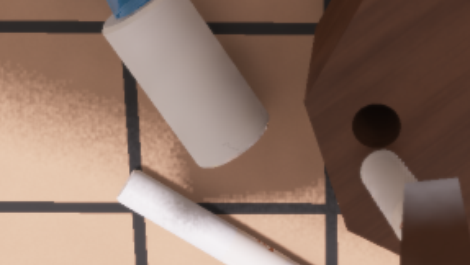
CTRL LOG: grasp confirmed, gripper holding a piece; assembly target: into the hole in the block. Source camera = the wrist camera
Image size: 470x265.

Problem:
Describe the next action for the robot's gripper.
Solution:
Swing the piece's back end 13° to the left and 10° further from the camera, pivoting on its tip. Shift the piece 1 mm to the left and 8 mm nearer to the camera. Then guide it straight in.
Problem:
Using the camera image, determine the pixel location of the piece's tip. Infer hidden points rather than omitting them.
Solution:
(380, 169)
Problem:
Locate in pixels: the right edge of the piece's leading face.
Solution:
(399, 168)
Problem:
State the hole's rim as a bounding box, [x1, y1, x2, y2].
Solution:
[351, 103, 401, 148]
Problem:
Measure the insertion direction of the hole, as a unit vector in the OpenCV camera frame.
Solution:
[-0.01, -0.31, 0.95]
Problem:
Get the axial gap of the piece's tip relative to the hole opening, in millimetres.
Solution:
2
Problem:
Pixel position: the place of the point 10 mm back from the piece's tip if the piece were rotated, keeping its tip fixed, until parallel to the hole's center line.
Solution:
(380, 195)
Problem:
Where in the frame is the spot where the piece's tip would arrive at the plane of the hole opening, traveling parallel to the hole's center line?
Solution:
(380, 163)
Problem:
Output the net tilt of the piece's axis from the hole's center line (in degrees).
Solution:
16
